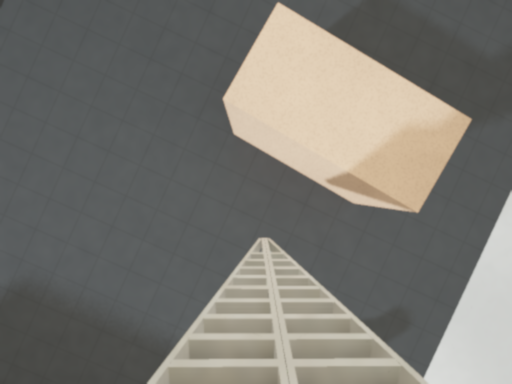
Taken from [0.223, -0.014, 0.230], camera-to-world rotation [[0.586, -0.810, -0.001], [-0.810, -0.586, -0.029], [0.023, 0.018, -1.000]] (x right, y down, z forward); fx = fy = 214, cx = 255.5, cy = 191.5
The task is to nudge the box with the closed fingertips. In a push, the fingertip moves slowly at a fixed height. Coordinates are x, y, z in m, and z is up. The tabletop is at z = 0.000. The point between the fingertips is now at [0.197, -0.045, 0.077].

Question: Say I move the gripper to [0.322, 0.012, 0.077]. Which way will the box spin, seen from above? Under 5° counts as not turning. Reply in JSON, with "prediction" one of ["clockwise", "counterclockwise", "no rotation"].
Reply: {"prediction": "clockwise"}
